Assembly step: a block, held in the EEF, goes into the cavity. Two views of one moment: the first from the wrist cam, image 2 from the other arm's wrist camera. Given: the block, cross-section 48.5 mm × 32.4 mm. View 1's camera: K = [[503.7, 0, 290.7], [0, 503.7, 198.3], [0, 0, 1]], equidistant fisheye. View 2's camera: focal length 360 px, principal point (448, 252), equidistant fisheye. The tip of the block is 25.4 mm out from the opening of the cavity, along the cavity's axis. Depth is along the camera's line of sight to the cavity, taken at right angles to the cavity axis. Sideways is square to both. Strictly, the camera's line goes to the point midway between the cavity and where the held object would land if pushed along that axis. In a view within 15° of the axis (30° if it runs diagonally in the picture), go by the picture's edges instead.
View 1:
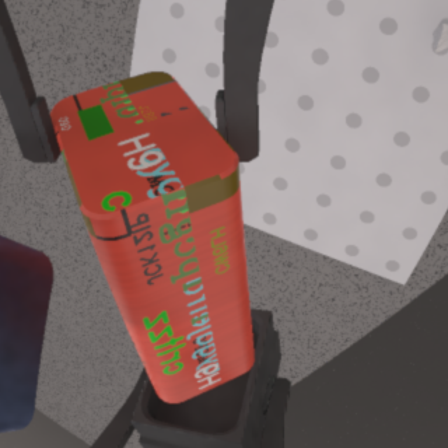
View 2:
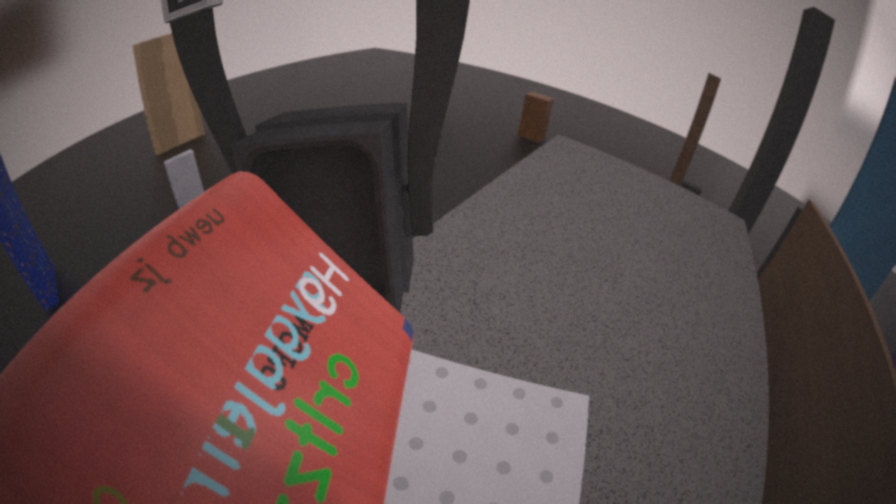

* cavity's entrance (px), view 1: (204, 364)
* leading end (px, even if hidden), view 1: (182, 329)
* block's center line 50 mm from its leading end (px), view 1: (153, 220)
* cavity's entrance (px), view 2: (316, 240)
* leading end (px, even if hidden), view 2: (290, 294)
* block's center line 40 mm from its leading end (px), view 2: (193, 466)
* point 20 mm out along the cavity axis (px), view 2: (290, 285)
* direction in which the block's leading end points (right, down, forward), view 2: [0.05, -0.51, 0.86]
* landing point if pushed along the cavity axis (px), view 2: (324, 234)
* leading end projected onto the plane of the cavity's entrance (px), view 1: (196, 367)
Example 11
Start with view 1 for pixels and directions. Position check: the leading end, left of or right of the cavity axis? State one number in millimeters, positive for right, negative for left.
-3.1
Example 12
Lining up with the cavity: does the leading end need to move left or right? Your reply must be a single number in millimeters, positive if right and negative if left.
3.1
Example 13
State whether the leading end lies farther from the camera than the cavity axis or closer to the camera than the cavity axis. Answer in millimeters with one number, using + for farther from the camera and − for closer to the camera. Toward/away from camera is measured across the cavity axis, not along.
-0.2
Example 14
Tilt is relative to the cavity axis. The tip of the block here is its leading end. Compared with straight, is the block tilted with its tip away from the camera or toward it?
It's tilted with its tip away from the camera.
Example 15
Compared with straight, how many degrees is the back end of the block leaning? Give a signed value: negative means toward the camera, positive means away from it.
-2°
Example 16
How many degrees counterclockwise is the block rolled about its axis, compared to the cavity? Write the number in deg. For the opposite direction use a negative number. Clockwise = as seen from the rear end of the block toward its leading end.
40
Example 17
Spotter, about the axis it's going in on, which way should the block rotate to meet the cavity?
Clockwise
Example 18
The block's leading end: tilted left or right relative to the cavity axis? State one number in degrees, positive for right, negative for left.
-2
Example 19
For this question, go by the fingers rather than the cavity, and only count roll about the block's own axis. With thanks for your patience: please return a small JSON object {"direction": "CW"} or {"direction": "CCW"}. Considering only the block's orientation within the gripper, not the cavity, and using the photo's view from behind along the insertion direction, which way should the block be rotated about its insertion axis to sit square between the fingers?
{"direction": "CW"}
